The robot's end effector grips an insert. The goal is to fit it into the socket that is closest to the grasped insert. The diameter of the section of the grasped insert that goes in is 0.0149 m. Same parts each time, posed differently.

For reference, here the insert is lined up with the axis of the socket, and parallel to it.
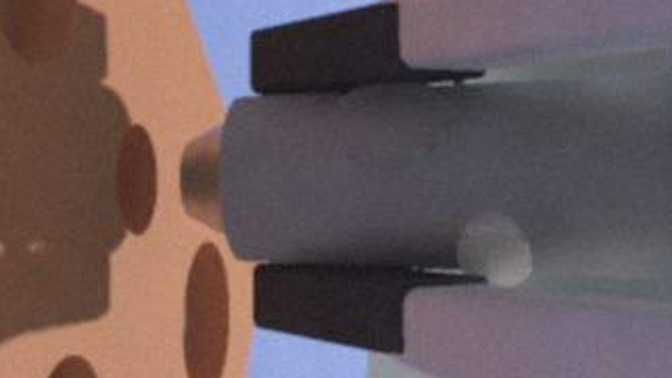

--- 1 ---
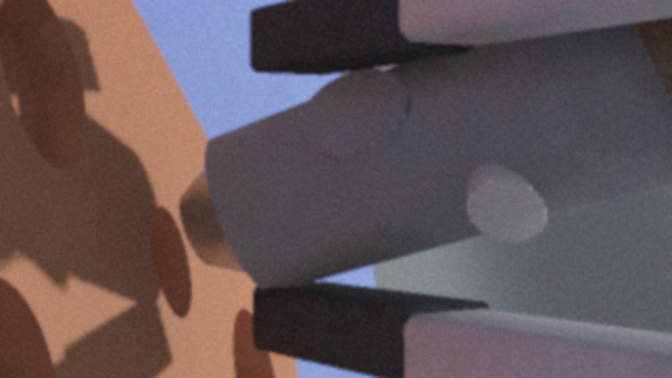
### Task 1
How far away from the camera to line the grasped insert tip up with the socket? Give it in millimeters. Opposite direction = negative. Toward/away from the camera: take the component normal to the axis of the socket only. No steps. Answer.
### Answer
2

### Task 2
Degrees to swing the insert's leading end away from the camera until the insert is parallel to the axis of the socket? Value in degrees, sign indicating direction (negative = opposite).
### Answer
-5

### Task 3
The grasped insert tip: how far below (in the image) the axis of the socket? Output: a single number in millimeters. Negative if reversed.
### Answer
-4

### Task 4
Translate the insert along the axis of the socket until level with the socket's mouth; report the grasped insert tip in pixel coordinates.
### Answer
(162, 235)

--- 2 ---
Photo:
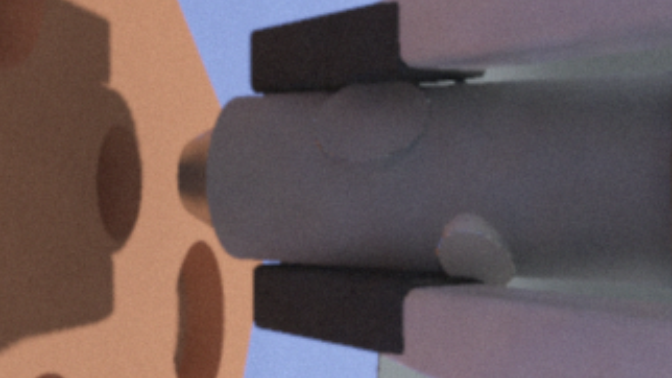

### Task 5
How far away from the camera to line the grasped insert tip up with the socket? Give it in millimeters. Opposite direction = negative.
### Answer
-9

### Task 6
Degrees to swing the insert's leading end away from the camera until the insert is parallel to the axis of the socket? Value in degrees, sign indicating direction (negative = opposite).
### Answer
-7

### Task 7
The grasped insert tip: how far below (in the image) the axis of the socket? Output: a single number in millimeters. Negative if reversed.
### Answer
-1

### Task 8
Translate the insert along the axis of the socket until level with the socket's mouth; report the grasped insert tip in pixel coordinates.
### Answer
(145, 177)

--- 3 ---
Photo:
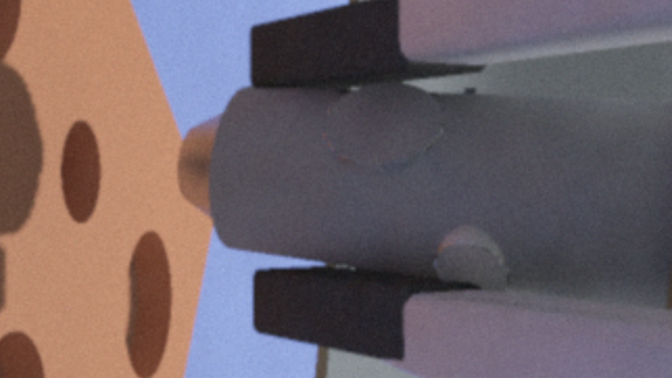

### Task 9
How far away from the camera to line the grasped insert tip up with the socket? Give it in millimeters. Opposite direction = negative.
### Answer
5

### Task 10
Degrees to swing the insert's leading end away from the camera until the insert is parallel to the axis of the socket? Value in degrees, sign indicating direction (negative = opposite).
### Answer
-7

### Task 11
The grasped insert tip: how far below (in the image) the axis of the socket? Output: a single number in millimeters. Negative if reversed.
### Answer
-1

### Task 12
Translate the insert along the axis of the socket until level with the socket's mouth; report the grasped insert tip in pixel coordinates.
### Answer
(70, 164)

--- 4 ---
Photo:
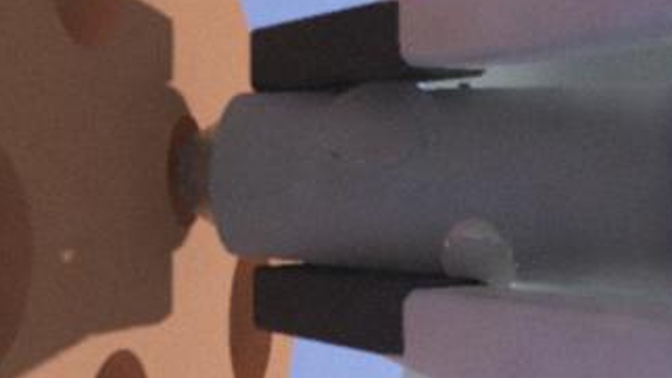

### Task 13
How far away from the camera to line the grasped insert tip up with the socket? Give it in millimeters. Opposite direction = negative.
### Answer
-1

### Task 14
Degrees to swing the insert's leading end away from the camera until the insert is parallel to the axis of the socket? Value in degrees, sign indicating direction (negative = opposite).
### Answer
-4

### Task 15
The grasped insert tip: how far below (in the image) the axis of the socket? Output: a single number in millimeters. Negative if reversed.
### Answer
0

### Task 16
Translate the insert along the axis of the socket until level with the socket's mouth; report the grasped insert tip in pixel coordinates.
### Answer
(188, 172)
